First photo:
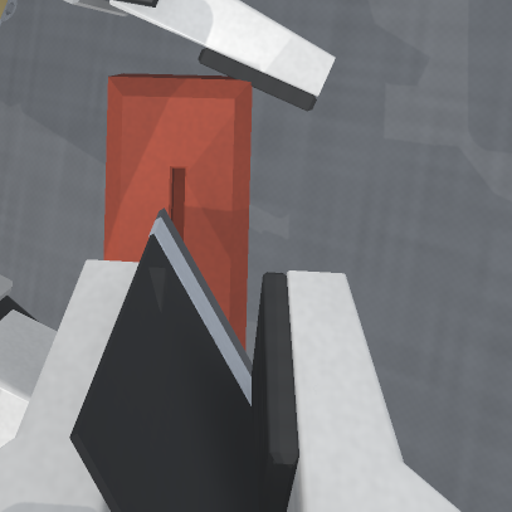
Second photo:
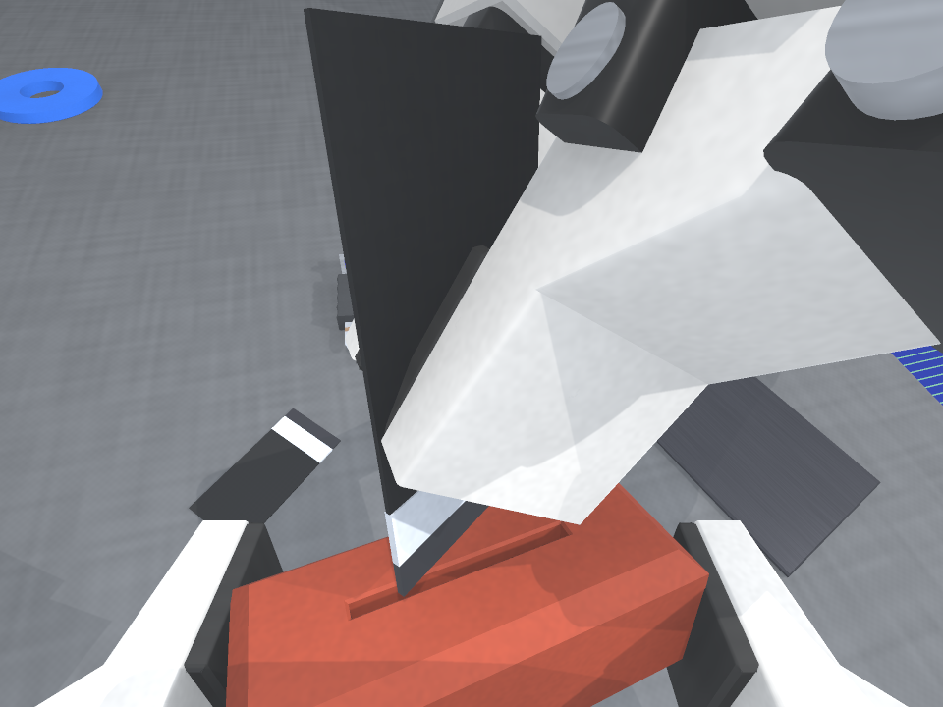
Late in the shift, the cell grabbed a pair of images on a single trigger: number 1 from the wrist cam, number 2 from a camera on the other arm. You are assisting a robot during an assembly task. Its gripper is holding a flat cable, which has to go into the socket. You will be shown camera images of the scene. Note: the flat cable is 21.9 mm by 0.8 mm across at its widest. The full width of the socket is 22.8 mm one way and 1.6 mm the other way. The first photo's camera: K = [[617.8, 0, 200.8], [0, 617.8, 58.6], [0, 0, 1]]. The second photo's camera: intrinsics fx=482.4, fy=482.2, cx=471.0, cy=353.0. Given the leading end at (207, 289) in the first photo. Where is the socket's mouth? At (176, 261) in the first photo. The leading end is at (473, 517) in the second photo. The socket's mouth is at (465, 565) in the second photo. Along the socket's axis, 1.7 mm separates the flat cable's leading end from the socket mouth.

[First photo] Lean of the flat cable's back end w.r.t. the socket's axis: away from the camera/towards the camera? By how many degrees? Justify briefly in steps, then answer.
If it were straight, the flat cable would be seen about 21° from end-on
It's seen about 21° from end-on
Its back end leans 21 - 21 = 0°
=> 0 degrees

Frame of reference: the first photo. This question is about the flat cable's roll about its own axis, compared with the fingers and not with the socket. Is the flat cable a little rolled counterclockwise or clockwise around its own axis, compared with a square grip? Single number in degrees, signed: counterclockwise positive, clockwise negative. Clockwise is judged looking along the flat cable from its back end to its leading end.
32

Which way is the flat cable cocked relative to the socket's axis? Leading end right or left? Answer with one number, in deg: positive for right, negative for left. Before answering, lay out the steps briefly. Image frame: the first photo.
Leading end at (207, 289)
30 mm back along its center line: (195, 455)
If it were straight, that would be at (201, 452)
The difference has a component of 5.9 px left
At about 14.27 px/mm, that's 5.9 / 14.27 = 0.4 mm
Its back end leans asin(0.4 / 30) = 1° that way, so its leading end points right
=> 1

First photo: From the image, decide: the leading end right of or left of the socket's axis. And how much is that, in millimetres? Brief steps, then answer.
Leading end at (207, 289), socket at (176, 261)
Gap along the axis ≈ 1.7 mm
Pushed straight in, it lands at (207, 284)
Its miss has a component of 33.1 px right
Scale that way ≈ 8.23 px/mm
Offset = 33.1 / 8.23 = 4.0 mm
=> 4.0 mm right

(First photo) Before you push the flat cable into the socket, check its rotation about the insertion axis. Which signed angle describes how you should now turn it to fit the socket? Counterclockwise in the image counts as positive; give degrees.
-31°

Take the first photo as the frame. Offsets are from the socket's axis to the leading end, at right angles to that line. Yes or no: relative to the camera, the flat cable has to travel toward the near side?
Yes

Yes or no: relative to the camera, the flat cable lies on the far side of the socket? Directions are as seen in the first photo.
Yes
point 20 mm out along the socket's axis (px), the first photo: (162, 337)
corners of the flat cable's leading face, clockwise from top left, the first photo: (159, 212), (165, 209), (254, 367), (249, 370)
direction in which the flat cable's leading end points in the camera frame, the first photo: [0.04, -0.01, 1.00]
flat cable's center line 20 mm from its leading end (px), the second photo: (466, 349)
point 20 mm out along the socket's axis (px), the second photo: (451, 394)
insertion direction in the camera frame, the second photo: [0.05, 0.88, 0.46]
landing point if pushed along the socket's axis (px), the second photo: (474, 529)

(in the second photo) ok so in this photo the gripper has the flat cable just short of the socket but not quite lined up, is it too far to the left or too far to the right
too far to the right

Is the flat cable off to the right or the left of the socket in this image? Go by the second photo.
The right
